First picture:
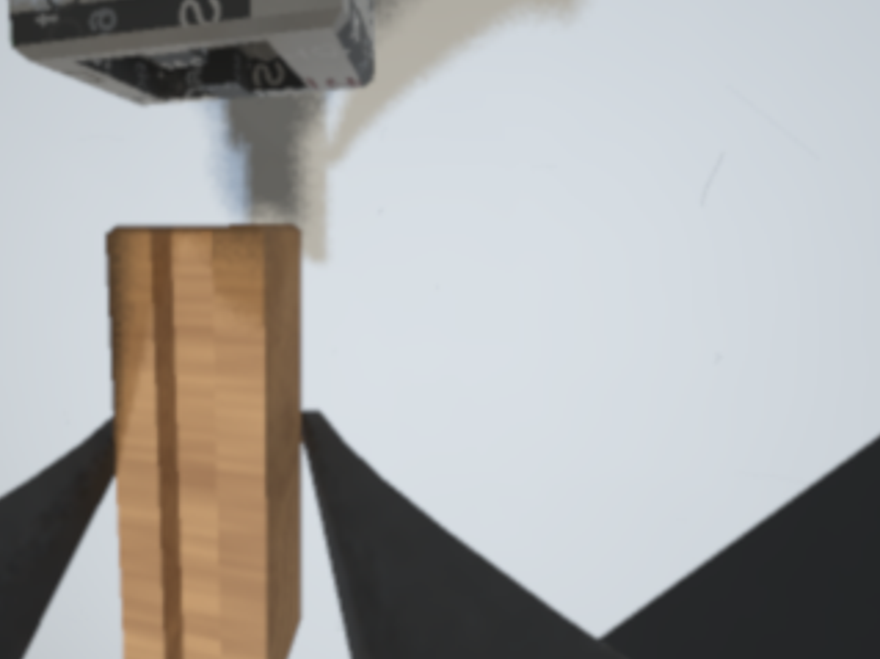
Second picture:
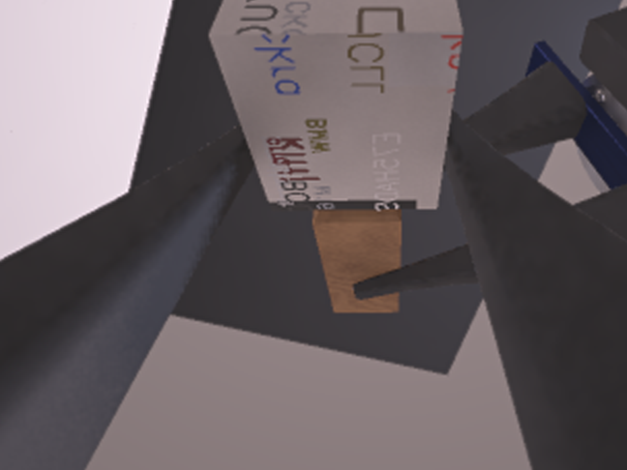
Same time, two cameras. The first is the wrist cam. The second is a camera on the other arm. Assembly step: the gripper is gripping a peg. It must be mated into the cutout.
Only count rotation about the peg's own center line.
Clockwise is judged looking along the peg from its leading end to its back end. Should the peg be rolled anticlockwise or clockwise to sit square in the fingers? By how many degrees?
17° anticlockwise
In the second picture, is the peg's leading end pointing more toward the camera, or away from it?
toward
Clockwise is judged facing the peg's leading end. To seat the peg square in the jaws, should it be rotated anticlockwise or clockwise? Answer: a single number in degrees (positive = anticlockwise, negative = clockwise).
17
